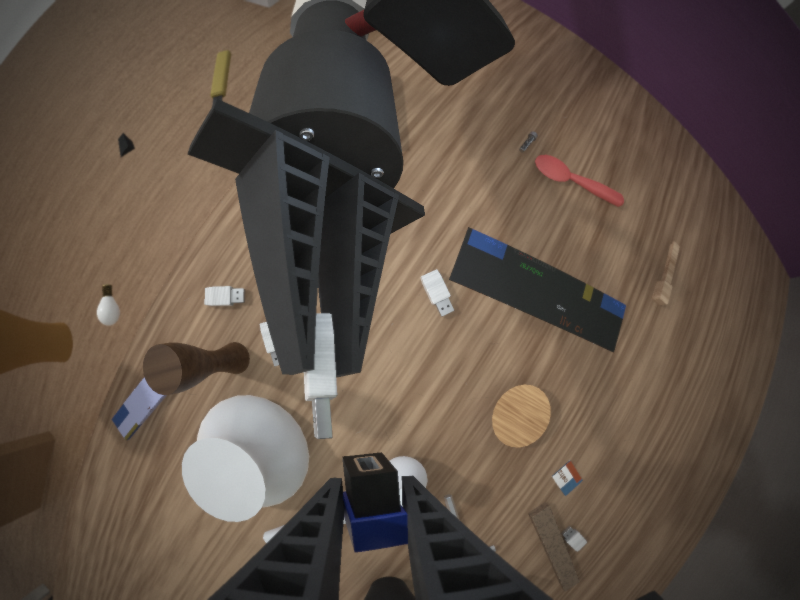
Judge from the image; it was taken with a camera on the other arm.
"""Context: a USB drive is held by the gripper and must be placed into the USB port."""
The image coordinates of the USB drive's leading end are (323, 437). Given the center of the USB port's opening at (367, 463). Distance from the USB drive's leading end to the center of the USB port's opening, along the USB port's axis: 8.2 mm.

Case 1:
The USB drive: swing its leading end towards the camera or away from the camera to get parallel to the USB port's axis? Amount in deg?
10.4° away
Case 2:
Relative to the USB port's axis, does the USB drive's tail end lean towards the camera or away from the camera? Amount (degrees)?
10.4° away
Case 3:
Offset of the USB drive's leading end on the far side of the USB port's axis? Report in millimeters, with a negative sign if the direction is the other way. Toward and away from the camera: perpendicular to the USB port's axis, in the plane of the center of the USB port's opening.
3.4
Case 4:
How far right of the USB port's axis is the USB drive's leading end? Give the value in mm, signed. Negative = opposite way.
-12.6
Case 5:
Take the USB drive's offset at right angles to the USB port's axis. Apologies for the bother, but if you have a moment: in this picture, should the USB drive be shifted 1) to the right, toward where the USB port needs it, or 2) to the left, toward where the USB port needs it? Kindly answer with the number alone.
1
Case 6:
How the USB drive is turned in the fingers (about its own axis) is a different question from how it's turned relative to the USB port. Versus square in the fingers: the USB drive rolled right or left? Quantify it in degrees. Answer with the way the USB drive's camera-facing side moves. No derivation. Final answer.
29.9° left
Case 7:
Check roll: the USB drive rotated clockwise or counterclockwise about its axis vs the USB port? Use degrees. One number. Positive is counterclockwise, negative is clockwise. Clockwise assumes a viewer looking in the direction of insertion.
3.8
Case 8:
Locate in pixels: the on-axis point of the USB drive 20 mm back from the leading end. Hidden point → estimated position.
(318, 373)
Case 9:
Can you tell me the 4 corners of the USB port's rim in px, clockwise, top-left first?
(356, 458), (371, 456), (380, 468), (362, 470)
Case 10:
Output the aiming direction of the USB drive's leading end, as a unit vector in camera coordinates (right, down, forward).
[0.10, 0.94, -0.32]
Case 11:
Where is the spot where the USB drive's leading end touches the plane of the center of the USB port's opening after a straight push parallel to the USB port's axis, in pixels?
(325, 463)
